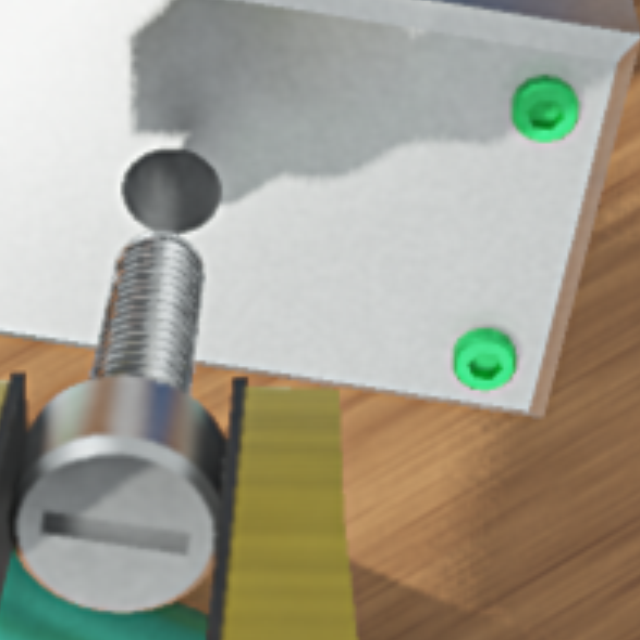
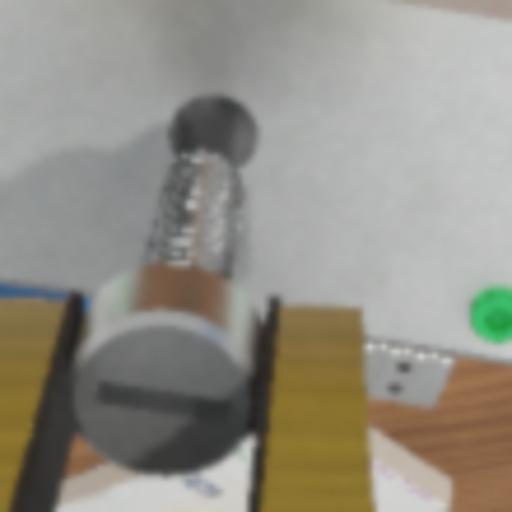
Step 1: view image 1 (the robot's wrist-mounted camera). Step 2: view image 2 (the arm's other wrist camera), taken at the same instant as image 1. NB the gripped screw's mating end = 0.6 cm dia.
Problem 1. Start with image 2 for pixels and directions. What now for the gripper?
It's lined up and straight, so push it straight in.
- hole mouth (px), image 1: (171, 191)
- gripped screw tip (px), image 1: (159, 268)
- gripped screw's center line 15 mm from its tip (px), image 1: (136, 410)
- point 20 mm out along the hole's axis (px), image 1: (142, 365)
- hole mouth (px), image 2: (213, 135)
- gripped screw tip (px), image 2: (202, 187)
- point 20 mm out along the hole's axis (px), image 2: (187, 273)
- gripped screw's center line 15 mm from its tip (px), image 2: (181, 302)
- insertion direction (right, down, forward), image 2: [0.01, -0.31, 0.95]
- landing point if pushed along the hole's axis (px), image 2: (213, 130)
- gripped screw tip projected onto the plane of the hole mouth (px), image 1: (171, 196)

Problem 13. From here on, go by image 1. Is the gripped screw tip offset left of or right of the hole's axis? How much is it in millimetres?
0.1 mm right
